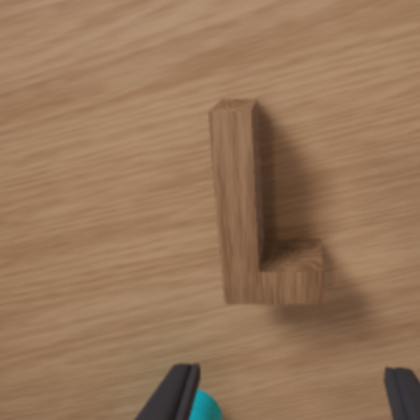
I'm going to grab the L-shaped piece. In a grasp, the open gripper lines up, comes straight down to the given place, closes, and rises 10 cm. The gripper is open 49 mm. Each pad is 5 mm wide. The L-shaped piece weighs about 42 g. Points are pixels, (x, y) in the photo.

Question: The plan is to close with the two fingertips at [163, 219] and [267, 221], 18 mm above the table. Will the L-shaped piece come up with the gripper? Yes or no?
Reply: Yes
